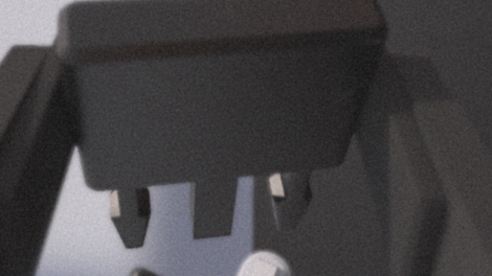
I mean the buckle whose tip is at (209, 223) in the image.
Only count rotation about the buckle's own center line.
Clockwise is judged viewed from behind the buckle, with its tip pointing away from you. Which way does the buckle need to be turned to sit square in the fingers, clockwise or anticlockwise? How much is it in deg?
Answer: 9° clockwise
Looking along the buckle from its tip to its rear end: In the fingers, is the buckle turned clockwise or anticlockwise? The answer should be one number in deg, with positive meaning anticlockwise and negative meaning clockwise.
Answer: -9
